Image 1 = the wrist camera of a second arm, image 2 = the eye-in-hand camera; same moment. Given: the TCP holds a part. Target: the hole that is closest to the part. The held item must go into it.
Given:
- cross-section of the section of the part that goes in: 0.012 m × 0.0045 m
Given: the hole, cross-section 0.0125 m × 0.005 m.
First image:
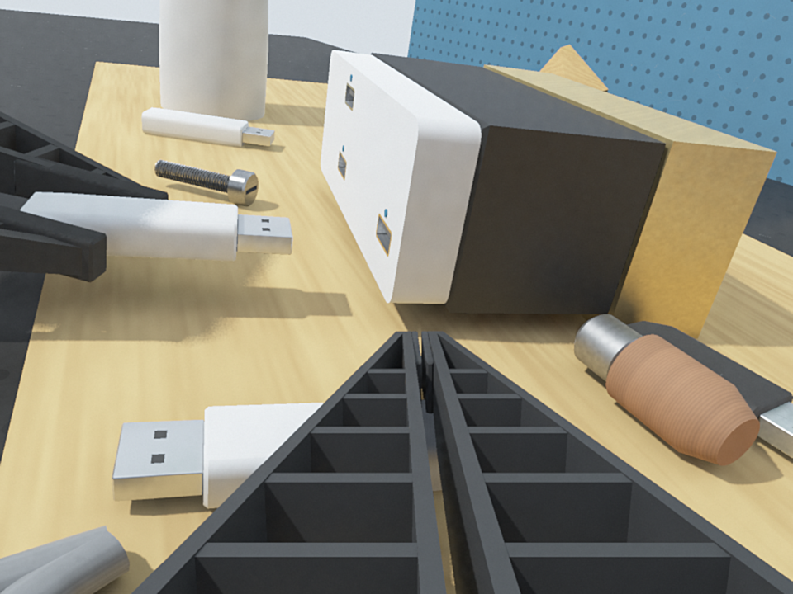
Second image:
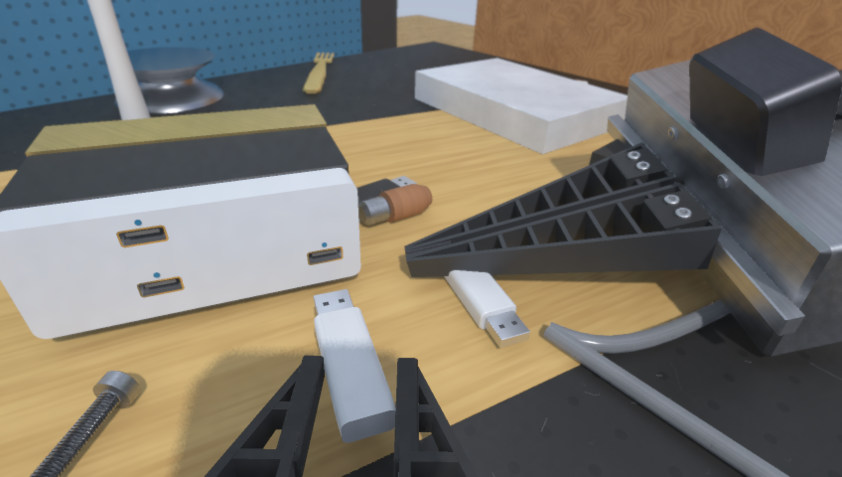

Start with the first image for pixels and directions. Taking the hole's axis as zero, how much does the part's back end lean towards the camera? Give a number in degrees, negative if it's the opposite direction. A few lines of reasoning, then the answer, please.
If it were straight, the part would be seen about 83° from end-on
It's seen about 85° from end-on
Its back end leans 85 - 83 = 2° away from the camera, so its leading end points towards the camera
=> -2
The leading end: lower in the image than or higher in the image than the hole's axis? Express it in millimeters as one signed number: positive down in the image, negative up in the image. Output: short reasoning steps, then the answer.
Leading end at (290, 235), hole at (383, 234)
Gap along the axis ≈ 21.2 mm
Pushed straight in, it lands at (379, 239)
Its miss has a component of 5.5 px down in the image
Scale that way ≈ 4.24 px/mm
Offset = 5.5 / 4.24 = 1.3 mm
=> +1.3
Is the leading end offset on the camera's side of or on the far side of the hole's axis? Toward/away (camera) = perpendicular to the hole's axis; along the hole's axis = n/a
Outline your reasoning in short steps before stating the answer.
The first image: leading end at (290, 235), hole at (383, 234)
The second image: leading end at (331, 296), hole at (325, 255)
Let g be the gap along the axis, d the offset away from the first image's camera, and s the offset downward in the first image
s ≈ 1.3 mm
In the first image it looks 21.4 mm out along the axis: 0.96 g + 0.26 d = 21.4
In the second image it looks -3.1 mm across the axis (right is positive): -0.99 d + 0.17 s = -3.1
Solving: g = 21.4 mm, d = 3.4 mm
=> Far side
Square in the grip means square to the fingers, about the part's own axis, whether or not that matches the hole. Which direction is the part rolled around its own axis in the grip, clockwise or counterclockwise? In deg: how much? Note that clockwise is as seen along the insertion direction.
Counterclockwise, 1°
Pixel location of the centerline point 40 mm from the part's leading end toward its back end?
(101, 224)
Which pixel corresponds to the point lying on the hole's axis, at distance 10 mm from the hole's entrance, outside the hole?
(341, 232)
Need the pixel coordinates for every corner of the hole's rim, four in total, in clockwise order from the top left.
(379, 215), (391, 234), (388, 255), (376, 234)
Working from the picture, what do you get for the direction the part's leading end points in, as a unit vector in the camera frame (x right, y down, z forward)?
[0.97, 0.03, 0.26]
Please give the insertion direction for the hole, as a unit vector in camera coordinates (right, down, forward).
[0.96, 0.02, 0.28]
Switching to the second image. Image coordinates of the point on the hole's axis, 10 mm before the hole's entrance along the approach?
(331, 271)
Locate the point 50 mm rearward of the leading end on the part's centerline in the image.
(366, 415)
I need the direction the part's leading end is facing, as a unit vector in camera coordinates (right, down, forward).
[-0.34, -0.53, 0.78]
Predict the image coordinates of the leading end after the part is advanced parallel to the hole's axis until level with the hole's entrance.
(319, 262)
